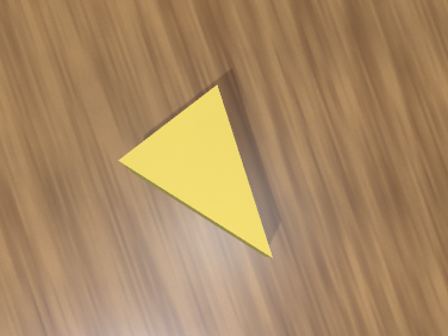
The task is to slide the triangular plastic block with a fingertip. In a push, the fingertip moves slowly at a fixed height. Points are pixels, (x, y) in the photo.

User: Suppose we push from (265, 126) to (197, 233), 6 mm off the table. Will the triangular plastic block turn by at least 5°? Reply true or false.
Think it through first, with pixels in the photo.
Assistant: In the photo, it goes mostly down.
The center of mass is at (203, 173). Projected to the push's height, it's at (204, 177).
The push's line passes right of the center of mass.
Pushing down, right of the center of mass, turns it clockwise.
Answer: true
